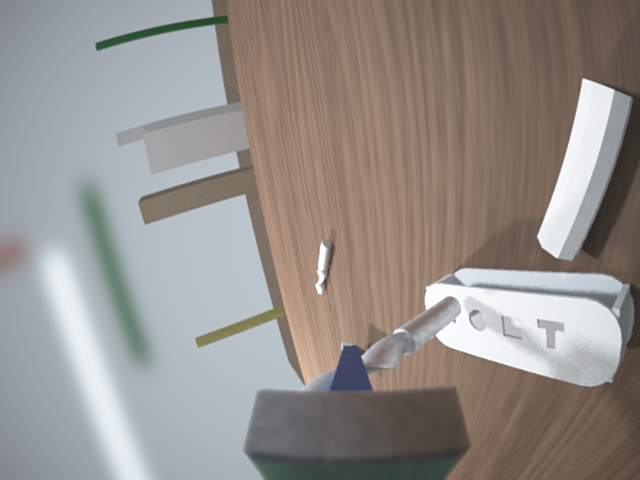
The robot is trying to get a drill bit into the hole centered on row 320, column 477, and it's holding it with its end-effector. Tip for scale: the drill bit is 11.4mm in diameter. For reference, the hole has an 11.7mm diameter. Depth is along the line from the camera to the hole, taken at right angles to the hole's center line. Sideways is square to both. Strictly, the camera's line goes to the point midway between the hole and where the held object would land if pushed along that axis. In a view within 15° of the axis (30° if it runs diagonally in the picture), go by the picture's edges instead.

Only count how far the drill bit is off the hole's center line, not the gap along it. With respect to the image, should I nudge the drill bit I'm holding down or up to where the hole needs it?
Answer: down

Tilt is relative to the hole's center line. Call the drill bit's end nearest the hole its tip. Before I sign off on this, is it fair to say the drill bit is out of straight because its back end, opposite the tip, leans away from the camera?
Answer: No
